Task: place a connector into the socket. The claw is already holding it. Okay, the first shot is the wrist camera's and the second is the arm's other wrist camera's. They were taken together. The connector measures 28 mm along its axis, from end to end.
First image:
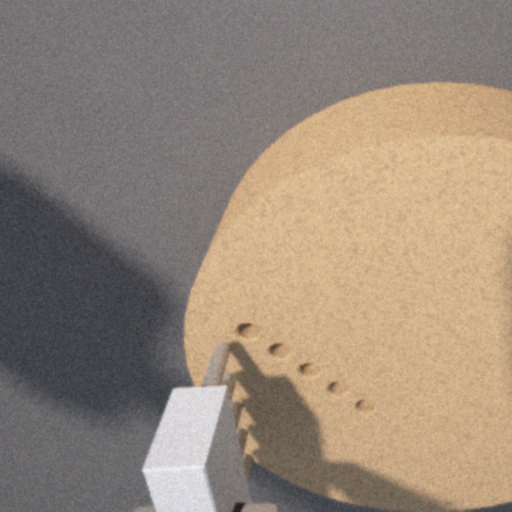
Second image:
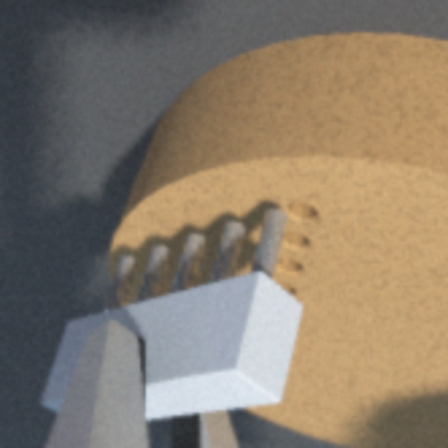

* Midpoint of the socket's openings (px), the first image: (309, 371)
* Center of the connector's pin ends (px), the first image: (235, 406)
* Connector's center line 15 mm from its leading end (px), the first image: (216, 477)
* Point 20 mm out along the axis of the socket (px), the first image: (295, 465)
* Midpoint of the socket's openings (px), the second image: (288, 267)
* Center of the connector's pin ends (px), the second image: (197, 239)
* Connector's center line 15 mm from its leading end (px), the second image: (171, 325)
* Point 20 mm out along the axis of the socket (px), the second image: (257, 378)
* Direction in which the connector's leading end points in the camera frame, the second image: [0.25, -0.90, 0.35]
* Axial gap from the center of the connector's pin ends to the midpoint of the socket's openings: 3.7 mm
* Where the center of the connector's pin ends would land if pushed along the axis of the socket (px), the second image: (203, 219)
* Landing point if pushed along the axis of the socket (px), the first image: (239, 390)

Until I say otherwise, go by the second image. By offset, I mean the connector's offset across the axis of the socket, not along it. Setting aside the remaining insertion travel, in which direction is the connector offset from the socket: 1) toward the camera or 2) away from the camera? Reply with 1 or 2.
1

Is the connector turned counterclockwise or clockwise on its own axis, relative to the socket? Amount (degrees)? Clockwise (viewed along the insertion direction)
44° clockwise

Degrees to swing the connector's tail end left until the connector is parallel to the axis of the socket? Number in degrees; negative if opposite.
2

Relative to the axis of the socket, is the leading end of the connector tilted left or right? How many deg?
2° left

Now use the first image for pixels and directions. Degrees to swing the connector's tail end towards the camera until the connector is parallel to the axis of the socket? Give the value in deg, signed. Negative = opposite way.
-2
